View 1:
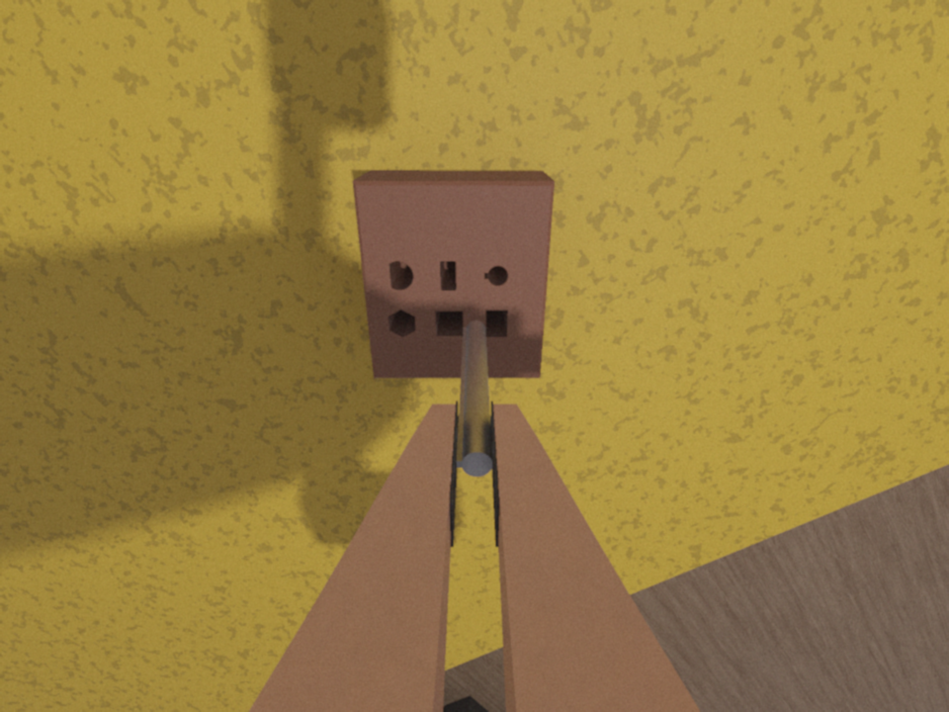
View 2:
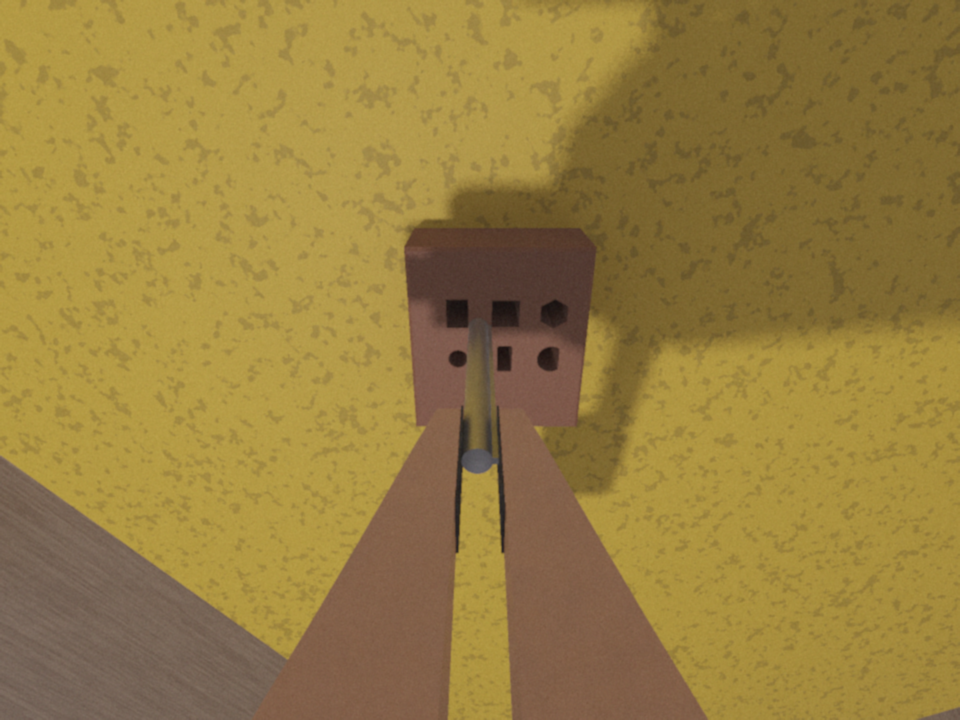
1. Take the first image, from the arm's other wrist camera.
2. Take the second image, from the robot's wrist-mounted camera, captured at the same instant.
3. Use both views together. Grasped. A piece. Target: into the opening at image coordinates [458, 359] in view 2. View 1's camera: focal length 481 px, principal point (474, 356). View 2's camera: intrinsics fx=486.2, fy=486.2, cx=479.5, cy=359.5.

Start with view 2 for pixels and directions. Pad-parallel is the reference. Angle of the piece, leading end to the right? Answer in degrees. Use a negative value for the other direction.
0.0
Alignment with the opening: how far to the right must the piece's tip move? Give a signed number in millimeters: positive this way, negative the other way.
-7.5
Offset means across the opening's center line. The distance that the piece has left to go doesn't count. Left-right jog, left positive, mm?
7.5 mm
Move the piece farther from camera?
Yes
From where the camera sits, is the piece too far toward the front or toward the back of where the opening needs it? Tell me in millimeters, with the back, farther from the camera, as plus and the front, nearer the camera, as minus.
-19.4 mm
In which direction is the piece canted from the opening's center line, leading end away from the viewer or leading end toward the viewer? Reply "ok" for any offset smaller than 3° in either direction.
ok
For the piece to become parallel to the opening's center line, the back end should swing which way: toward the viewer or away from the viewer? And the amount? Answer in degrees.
0.0°
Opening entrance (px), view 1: (497, 276)
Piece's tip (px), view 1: (476, 329)
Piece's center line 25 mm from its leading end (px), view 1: (476, 358)
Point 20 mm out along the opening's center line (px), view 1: (500, 293)
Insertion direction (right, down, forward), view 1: [0.00, -0.46, 0.89]
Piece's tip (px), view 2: (478, 327)
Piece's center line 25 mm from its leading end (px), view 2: (478, 355)
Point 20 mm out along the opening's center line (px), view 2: (456, 382)
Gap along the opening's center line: 9.6 mm
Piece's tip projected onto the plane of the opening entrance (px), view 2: (478, 317)
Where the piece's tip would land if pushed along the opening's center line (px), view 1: (476, 320)
